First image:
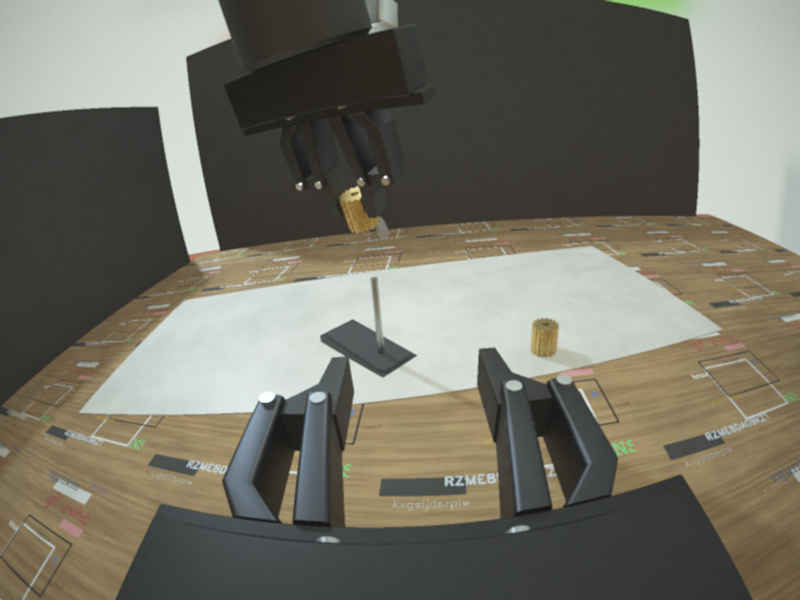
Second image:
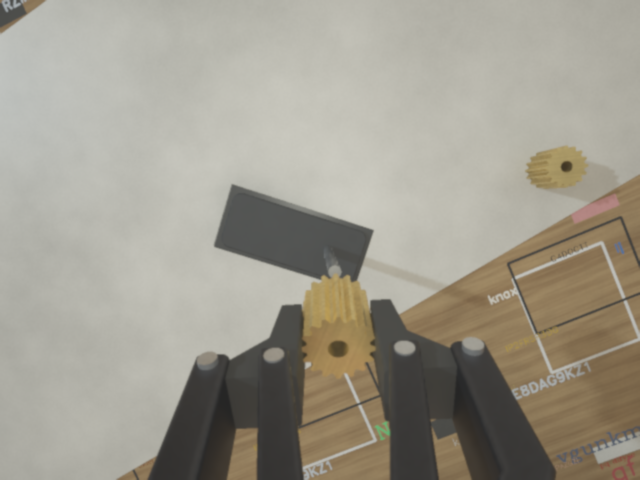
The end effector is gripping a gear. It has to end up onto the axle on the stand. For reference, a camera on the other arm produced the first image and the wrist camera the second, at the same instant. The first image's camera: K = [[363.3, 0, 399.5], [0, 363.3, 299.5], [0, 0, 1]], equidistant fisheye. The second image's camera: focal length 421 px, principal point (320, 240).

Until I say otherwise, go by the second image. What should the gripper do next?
Swing the gear's tail end 17° toward the top of the picture, pivoting on its leading end. Shift the gear 2.2 mm to the right and 1.7 mm toward the top of the picture. Then guide it straight on.
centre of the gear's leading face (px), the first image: (364, 224)
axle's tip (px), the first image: (374, 278)
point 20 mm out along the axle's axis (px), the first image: (371, 250)
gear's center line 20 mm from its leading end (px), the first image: (355, 197)
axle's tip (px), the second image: (334, 272)
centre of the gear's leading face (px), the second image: (335, 301)
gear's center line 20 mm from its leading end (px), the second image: (338, 342)
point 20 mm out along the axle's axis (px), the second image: (338, 283)
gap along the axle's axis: 38.2 mm
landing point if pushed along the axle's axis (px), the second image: (329, 276)
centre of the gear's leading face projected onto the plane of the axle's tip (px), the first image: (370, 278)
